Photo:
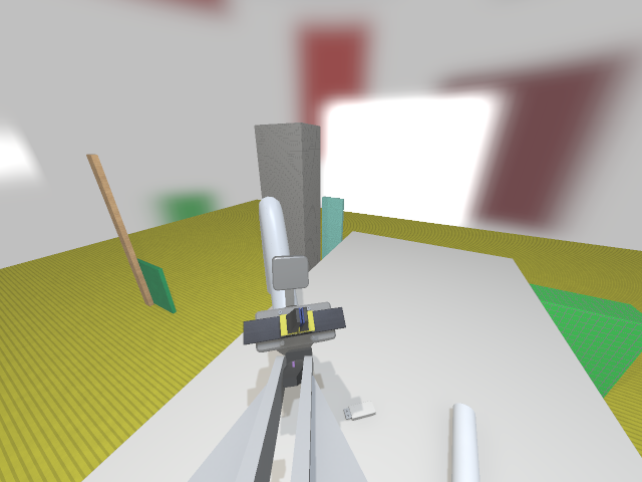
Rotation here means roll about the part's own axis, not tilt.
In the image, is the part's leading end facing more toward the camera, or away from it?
Away

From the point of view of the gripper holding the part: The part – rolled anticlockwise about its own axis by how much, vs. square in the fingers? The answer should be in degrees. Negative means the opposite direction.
7

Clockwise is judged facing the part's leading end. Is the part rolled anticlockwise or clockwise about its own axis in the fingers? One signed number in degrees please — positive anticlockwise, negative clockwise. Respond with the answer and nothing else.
-7

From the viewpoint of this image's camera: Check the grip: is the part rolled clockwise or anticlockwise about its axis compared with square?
Anticlockwise
